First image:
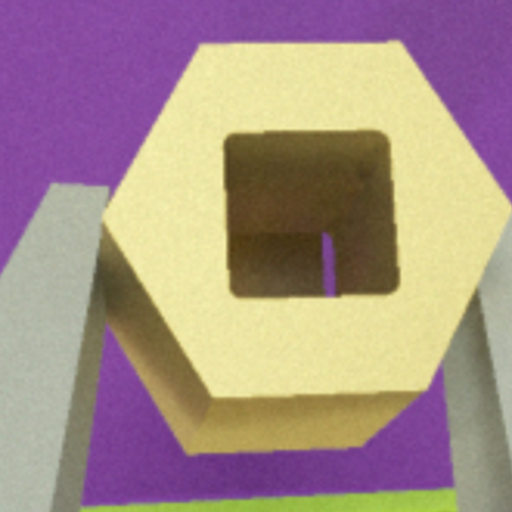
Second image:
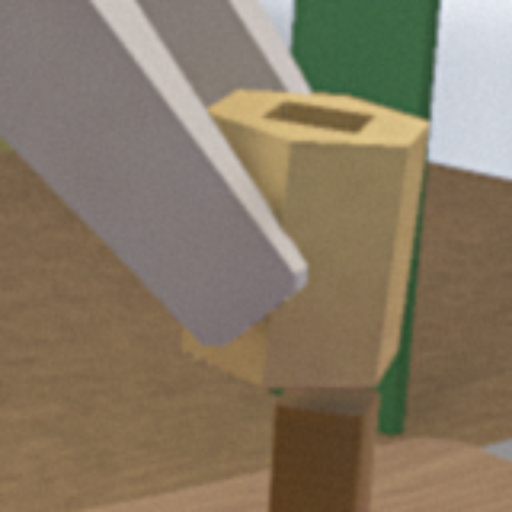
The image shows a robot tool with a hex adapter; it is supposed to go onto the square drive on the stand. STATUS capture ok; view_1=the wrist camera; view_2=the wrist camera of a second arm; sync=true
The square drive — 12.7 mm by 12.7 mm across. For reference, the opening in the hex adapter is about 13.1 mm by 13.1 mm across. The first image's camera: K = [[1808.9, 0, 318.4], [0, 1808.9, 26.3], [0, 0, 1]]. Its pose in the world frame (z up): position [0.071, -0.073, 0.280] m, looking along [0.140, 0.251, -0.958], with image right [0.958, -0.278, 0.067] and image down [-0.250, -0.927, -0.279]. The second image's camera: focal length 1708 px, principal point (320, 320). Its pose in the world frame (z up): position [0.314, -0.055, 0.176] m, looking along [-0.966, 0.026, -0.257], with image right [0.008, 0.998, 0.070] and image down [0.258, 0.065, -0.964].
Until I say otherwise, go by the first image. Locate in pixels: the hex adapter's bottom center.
(266, 302)
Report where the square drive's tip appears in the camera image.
(258, 252)
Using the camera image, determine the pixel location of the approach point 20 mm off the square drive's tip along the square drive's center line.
(266, 215)
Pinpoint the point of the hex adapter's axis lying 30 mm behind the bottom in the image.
(305, 224)
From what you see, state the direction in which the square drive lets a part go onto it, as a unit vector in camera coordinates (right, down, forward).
[-0.07, 0.28, 0.96]
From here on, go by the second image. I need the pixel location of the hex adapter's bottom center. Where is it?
(291, 351)
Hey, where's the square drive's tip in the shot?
(328, 398)
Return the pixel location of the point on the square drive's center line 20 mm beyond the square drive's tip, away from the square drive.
(338, 259)
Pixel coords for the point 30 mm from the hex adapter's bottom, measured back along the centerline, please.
(316, 143)
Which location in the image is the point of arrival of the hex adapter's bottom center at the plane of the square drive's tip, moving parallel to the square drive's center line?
(288, 393)
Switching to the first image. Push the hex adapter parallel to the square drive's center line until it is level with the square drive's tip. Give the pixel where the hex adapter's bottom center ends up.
(264, 310)
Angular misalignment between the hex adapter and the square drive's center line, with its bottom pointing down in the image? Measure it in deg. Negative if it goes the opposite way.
4
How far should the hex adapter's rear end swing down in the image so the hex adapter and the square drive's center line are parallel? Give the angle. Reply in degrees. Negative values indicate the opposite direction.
4
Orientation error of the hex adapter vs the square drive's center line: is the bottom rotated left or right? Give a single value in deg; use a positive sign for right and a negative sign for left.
-3
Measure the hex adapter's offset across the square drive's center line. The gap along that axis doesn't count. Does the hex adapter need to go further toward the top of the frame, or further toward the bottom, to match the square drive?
Further toward the top
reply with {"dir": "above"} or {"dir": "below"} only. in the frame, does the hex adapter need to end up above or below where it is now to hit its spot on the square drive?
{"dir": "above"}
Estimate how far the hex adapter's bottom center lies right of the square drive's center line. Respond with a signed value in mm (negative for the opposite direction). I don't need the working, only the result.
0.6
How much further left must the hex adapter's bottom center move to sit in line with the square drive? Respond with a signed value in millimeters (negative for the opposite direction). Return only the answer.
0.6
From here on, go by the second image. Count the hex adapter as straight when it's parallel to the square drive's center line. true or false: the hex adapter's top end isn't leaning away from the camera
true
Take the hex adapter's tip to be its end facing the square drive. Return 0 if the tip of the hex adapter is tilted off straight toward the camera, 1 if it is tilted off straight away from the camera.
1
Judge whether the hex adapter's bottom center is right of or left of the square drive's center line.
left
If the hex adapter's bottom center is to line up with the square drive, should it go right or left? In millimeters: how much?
right, 5.6 mm
